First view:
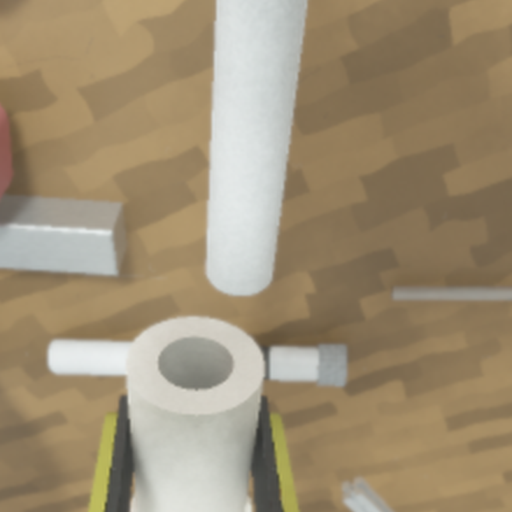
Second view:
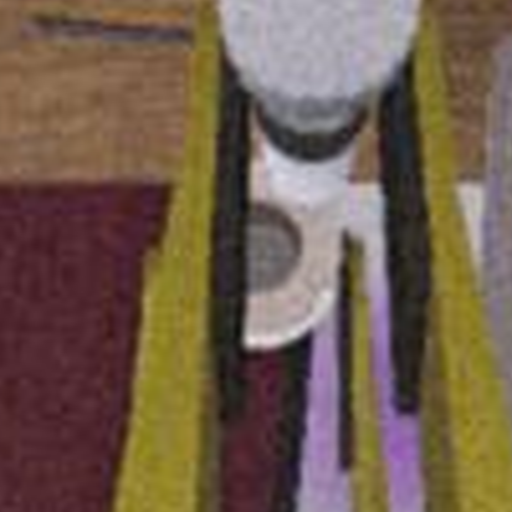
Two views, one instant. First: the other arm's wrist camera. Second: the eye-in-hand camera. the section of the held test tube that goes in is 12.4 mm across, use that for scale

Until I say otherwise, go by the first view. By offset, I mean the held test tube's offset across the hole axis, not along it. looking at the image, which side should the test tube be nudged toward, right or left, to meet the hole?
left
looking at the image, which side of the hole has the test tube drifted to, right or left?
right
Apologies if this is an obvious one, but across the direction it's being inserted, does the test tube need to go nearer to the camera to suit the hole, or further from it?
nearer
